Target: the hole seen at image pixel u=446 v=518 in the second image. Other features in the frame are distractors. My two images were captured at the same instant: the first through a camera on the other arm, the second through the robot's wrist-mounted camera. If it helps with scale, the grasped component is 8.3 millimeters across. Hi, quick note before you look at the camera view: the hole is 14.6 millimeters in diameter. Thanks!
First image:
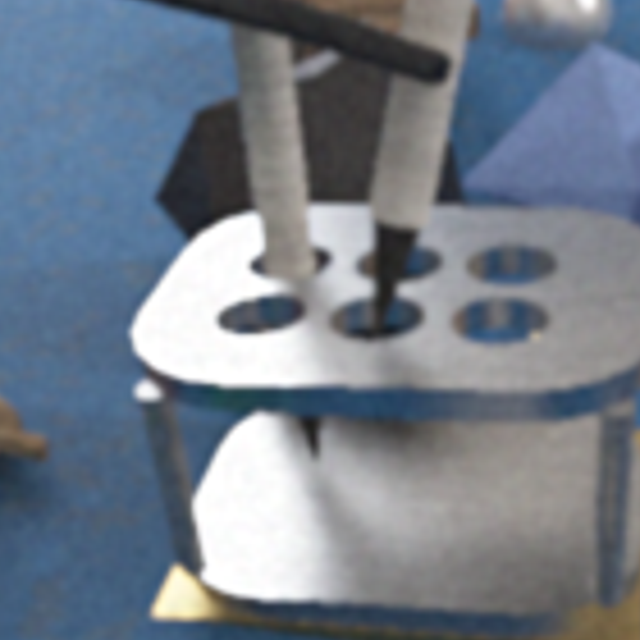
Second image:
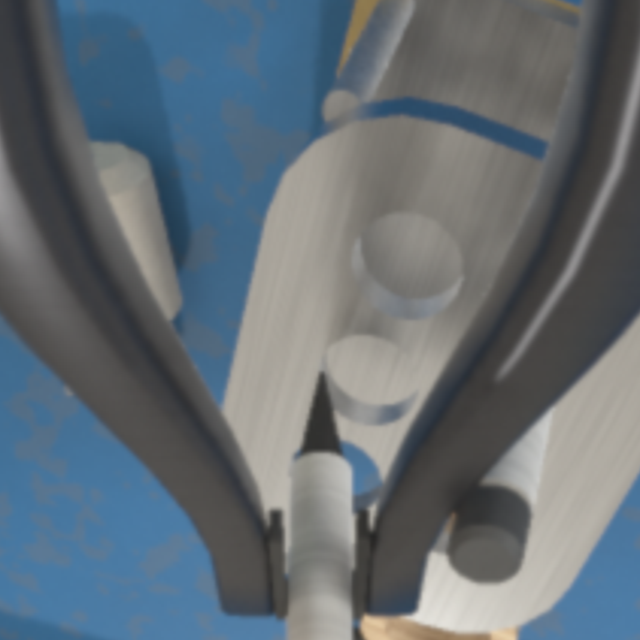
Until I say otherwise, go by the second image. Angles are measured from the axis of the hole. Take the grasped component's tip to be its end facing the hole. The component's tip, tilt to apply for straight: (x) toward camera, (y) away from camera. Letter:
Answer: y

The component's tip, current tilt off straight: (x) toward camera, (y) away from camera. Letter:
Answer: x

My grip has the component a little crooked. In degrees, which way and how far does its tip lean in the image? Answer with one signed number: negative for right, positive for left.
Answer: 15°

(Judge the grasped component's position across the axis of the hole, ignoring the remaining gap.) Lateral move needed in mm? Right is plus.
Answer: 24.2 mm

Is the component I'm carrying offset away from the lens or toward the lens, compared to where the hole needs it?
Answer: It's offset toward the lens.

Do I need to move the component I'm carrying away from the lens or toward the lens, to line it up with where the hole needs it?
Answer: I need to move it away from the lens.
